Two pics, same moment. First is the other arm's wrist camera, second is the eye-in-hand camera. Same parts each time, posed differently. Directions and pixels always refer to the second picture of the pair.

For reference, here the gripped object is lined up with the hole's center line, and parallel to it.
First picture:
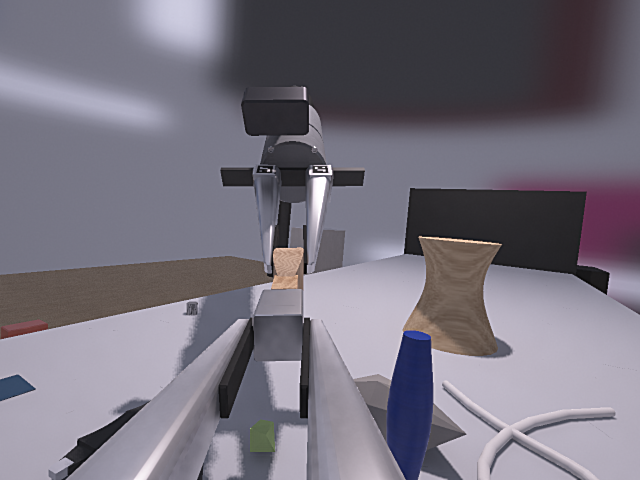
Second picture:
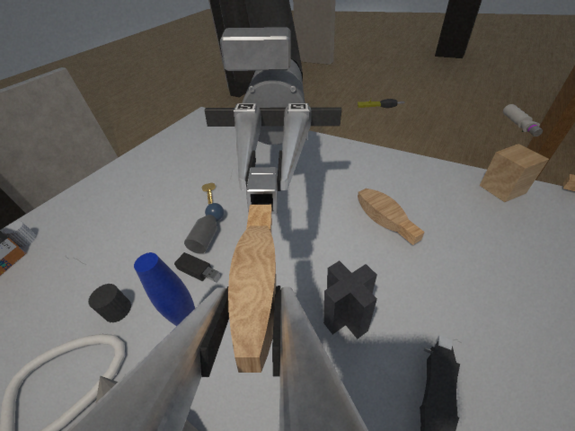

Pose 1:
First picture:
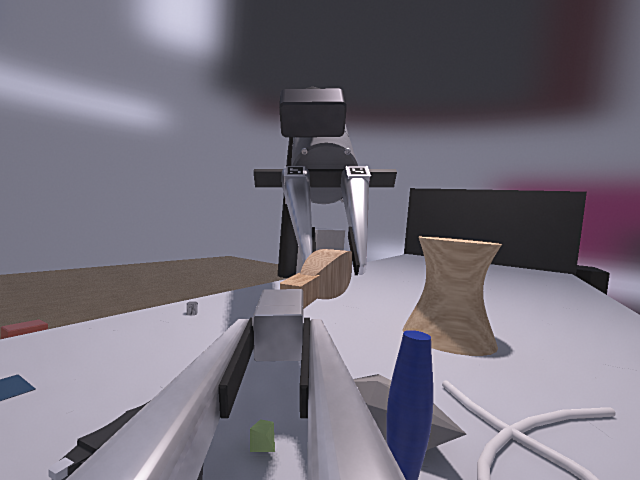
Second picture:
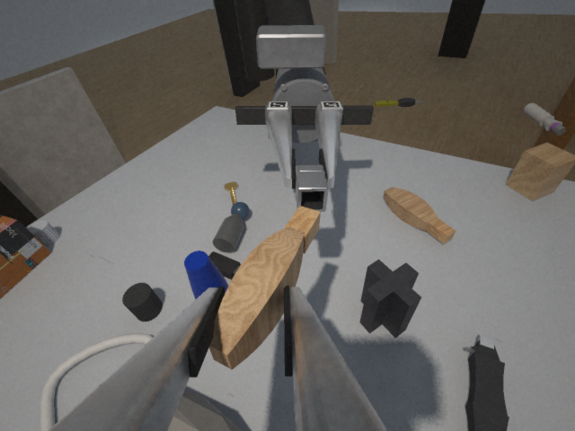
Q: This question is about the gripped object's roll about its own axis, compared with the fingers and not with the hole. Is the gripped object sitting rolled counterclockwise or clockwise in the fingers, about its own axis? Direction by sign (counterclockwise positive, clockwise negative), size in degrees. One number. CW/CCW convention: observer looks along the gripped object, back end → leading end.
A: 0.3
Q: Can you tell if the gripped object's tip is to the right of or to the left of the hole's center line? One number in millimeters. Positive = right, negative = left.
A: -2.3
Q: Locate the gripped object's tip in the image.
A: (309, 216)
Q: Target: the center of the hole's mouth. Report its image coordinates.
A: (312, 200)
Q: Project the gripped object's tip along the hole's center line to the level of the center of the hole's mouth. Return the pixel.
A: (307, 200)
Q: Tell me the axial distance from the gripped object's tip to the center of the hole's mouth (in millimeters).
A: 13.2 mm

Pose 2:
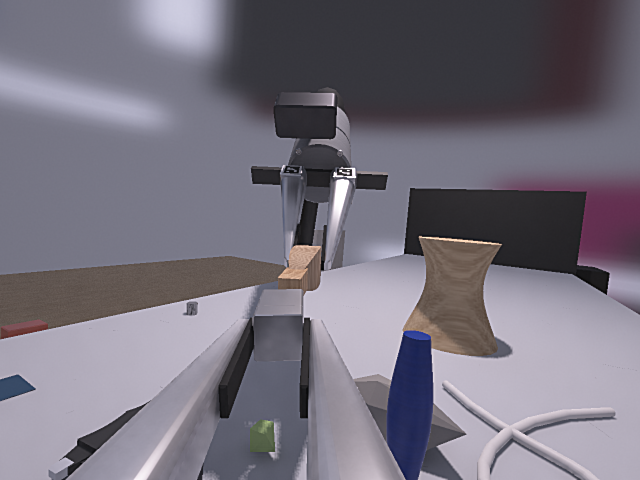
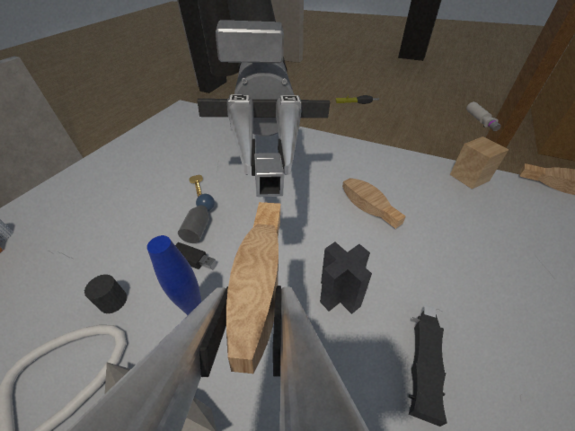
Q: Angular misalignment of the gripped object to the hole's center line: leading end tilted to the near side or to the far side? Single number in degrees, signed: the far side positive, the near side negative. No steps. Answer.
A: -0.3
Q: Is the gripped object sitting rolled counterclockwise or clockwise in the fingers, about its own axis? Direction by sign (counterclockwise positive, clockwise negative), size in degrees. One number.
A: -1.8
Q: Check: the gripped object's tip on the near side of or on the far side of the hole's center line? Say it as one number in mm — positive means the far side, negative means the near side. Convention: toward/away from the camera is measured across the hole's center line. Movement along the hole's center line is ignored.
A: 0.1
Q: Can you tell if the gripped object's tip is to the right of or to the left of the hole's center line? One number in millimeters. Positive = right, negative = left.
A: -1.4
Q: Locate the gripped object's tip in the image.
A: (270, 210)
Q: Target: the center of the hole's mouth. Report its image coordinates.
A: (269, 185)
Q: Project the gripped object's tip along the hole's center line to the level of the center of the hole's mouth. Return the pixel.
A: (267, 185)
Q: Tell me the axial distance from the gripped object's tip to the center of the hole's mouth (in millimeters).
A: 22.6 mm

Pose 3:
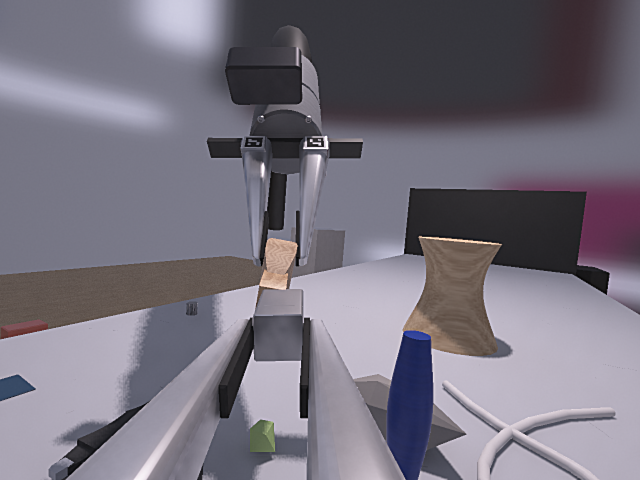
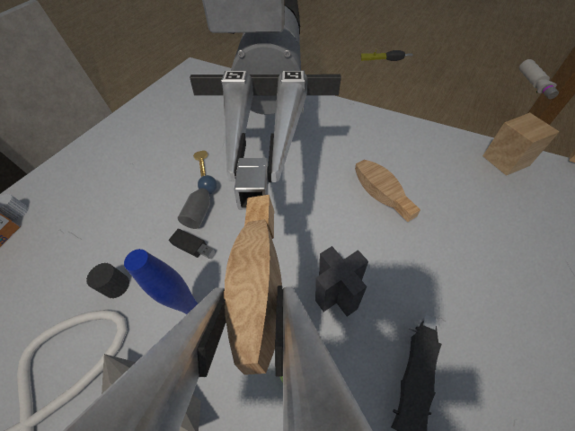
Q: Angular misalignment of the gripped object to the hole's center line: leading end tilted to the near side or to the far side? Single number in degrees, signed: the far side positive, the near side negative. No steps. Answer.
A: 3.6
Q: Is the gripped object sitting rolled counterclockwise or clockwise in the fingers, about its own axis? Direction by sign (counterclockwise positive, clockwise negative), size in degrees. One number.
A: 11.2
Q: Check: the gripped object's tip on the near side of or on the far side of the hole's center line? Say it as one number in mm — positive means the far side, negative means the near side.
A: -2.4
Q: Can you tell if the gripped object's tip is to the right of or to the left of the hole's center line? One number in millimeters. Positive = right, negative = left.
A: 5.0
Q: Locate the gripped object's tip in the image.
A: (261, 203)
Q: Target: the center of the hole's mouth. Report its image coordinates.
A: (251, 199)
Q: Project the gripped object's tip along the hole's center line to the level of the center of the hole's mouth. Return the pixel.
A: (261, 197)
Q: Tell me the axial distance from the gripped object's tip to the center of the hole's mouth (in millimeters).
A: 4.5 mm

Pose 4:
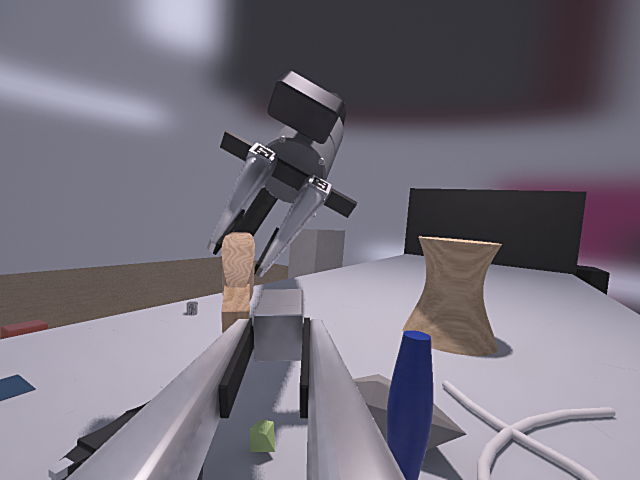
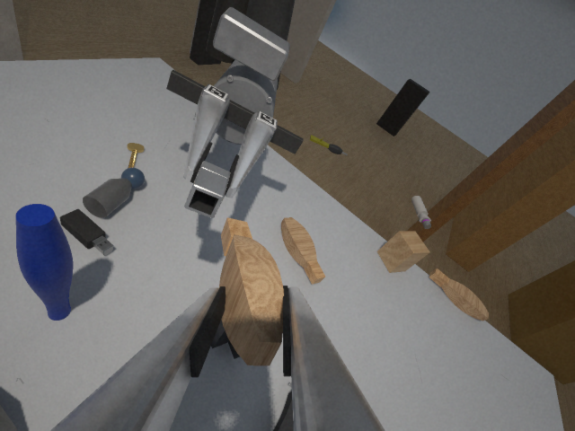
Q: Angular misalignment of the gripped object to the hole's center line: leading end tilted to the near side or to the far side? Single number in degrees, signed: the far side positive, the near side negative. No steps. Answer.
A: 14.2
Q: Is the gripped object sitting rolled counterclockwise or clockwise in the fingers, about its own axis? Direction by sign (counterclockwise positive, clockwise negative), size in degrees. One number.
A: -23.3
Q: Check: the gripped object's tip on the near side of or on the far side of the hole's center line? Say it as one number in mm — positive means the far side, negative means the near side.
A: 9.3
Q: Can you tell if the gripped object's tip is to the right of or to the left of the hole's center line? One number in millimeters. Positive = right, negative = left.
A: 17.5
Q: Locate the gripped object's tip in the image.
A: (233, 228)
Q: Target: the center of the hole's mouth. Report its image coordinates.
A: (203, 202)
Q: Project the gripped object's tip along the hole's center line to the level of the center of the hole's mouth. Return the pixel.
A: (234, 225)
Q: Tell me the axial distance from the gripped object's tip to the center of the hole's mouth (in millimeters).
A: 2.3 mm
